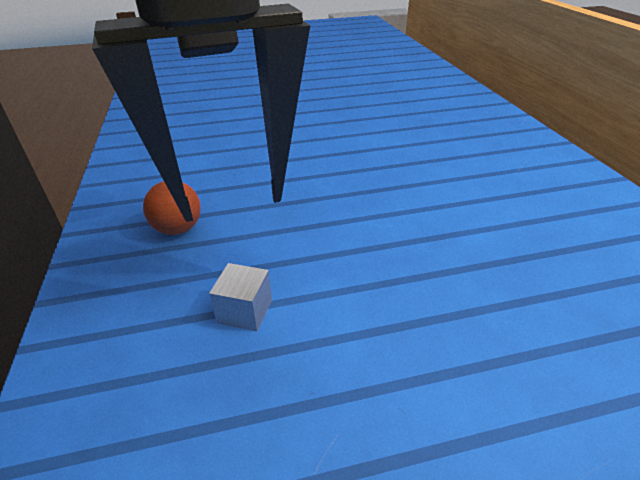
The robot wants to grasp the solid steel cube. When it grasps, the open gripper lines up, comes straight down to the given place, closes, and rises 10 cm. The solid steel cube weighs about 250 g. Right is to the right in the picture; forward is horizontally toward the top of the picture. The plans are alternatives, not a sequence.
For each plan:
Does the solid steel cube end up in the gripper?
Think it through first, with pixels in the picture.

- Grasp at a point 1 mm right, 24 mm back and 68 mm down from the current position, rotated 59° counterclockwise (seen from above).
Open fingertips: [231, 333] and [254, 278]
Their height above the table: 8 mm
Way in: clear.
The fingers overlap it by 24 mm from their tips.
Width at the pads: 31 mm
Once gripped, the pads press on it about 5° from head-on.
Weight: about 250 g
Center of mass: [242, 296], 1 mm horizontally from the middle of where it's gripped
The pads can hold that.
Answer: Yes.

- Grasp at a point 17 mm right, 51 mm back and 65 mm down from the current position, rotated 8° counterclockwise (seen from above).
Open fingertips: [221, 346] and [297, 314]
Their height above the table: 11 mm
Way in: clear.
Between the pads: nothing. They close 7 mm to the side of it.
Answer: No.

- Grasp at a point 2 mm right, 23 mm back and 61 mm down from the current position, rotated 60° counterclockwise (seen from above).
Open fingertips: [232, 325] and [255, 270]
Their height above the table: 15 mm
Way in: clear.
The fingers overlap it by 17 mm from their tips.
Width at the pads: 31 mm
Once gripped, the pads press on it about 5° from head-on.
Weight: about 250 g
Center of mass: [242, 296], 1 mm horizontally from the middle of where it's gripped
The pads can hold that.
Answer: Yes.

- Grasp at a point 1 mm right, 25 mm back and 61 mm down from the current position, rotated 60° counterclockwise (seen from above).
Open fingertips: [229, 327] and [252, 272]
Their height above the table: 16 mm
Way in: clear.
The fingers overlap it by 16 mm from their tips.
Width at the pads: 31 mm
Once gripped, the pads press on it about 5° from head-on.
Weight: about 250 g
Center of mass: [242, 296], 0 mm horizontally from the middle of where it's gripped
The pads can hold that.
Answer: Yes.

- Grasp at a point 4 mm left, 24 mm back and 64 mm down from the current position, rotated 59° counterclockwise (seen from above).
Open fingertips: [222, 329] and [247, 274]
Their height above the table: 12 mm
Way in: clear.
The fingers overlap it by 20 mm from their tips.
Width at the pads: 31 mm
Once gripped, the pads press on it head-on.
Weight: about 250 g
Center of mass: [242, 296], 6 mm horizontally from the middle of where it's gripped
The pads can hold that.
Answer: Yes.
